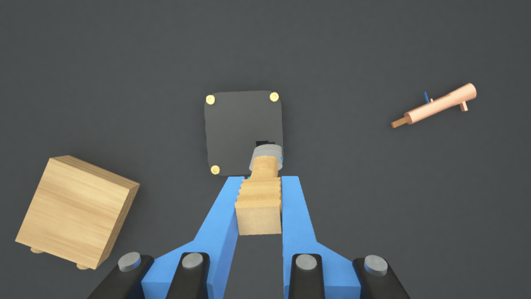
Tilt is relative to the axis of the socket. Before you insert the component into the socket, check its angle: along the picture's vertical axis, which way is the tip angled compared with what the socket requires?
Up

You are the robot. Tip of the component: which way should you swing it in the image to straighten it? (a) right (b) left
b

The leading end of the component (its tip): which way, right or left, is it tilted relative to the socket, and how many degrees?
Right, 8°

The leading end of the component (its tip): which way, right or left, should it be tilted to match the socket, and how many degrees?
Left, 8°

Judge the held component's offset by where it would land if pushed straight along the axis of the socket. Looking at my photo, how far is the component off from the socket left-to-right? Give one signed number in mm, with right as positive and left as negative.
+2 mm

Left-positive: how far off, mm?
-2 mm

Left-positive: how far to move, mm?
2 mm
